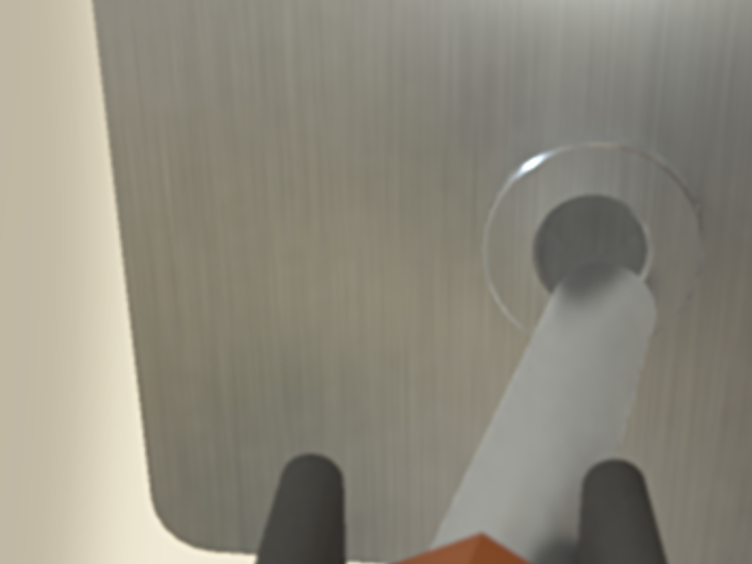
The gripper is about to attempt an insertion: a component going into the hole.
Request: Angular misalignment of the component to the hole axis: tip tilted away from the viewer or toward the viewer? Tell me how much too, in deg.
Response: toward, 2°

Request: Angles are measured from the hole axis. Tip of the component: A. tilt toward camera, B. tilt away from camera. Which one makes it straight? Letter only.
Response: B

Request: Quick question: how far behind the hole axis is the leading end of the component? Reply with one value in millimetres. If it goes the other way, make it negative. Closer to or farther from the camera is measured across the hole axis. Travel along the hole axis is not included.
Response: 6.7

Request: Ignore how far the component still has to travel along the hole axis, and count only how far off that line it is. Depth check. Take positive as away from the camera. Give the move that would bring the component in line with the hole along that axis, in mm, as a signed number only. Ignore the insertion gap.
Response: -6.7
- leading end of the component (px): [602, 312]
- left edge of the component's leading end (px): [550, 308]
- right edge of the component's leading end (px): [655, 316]
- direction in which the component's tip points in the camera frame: [0.26, -0.48, 0.84]
